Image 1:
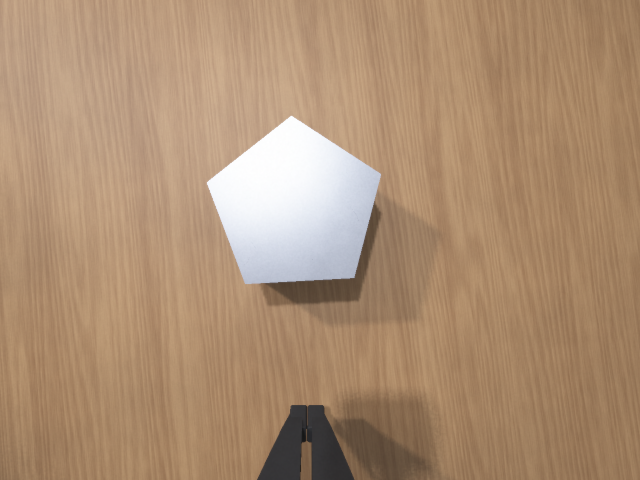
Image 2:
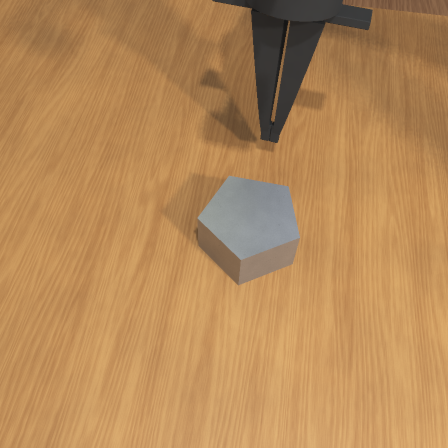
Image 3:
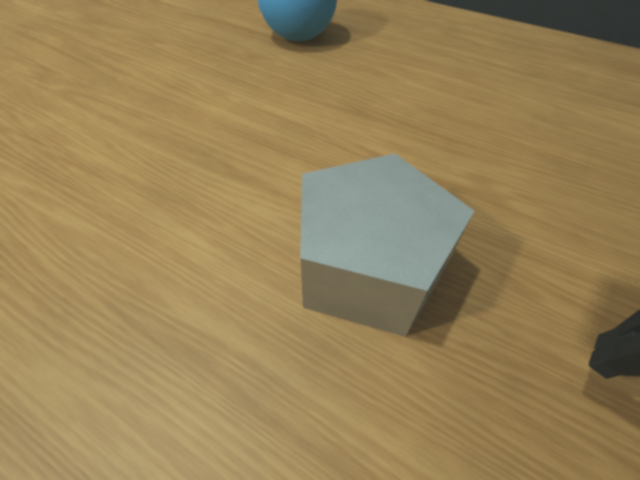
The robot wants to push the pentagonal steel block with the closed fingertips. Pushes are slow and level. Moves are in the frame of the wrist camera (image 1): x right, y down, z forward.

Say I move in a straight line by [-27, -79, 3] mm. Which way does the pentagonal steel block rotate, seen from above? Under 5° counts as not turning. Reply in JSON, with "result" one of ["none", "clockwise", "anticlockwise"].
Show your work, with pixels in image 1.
The push goes from [307, 411] to [252, 245].
In image 1, it goes mostly up.
The center of mass is at [297, 211].
The push's line passes left of the center of mass.
Pushing up, left of the center of mass, turns it clockwise.
Answer: {"result": "clockwise"}
